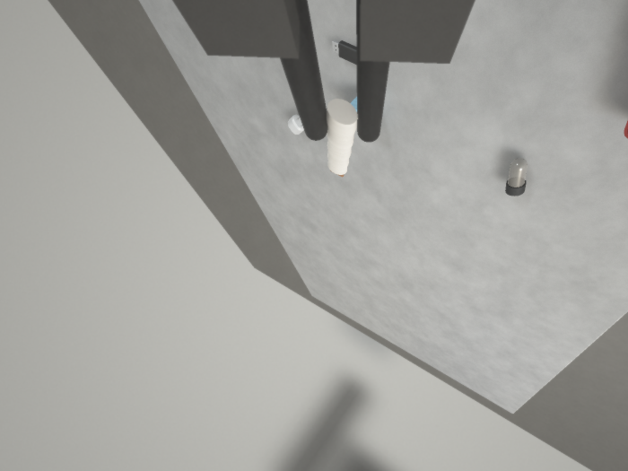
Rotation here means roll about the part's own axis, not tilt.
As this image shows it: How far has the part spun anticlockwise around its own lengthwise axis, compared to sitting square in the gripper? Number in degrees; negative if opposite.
-24

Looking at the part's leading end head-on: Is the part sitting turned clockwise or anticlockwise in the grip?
Anticlockwise

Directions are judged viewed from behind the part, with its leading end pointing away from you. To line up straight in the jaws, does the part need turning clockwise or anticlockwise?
Anticlockwise

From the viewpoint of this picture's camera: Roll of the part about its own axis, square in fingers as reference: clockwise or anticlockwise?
Clockwise
